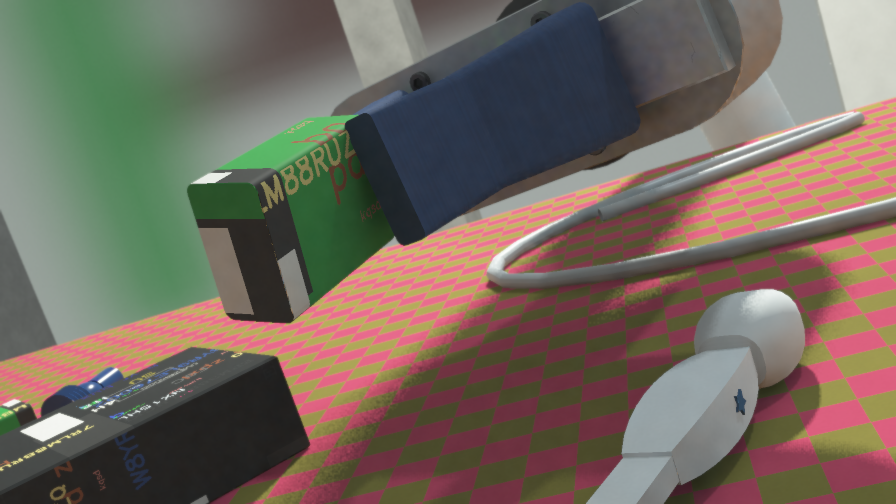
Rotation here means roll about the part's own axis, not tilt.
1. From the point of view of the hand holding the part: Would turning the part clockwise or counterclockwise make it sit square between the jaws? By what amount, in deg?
clockwise, 18 degrees
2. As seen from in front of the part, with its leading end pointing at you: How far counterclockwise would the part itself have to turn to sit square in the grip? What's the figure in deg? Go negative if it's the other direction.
18
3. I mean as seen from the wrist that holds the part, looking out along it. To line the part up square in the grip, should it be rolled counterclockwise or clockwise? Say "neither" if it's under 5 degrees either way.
clockwise
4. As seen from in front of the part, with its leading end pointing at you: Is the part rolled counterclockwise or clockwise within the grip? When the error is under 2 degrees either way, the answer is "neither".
clockwise
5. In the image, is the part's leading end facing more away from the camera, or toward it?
toward
